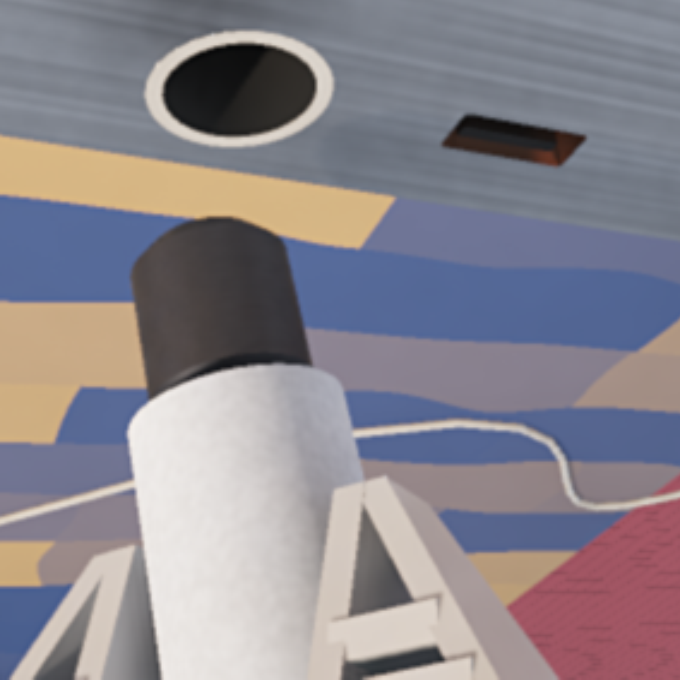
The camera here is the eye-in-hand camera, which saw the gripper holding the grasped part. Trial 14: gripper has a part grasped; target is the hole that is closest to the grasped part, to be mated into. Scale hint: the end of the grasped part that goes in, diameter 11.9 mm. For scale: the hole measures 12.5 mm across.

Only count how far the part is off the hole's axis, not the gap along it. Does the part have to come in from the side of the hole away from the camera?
Yes

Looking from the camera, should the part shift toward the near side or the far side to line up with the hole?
Near side

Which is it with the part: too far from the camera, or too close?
Too far from the camera, 2 mm.

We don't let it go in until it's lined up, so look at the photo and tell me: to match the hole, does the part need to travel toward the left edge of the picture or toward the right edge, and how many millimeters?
Toward the right edge, 3 mm

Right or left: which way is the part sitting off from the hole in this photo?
left

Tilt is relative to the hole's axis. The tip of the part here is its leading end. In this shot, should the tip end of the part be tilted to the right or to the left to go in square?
It should be tilted to the right.

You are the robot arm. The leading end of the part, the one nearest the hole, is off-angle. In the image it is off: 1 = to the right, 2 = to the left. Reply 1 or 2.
2

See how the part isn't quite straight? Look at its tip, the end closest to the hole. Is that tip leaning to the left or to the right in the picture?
Left
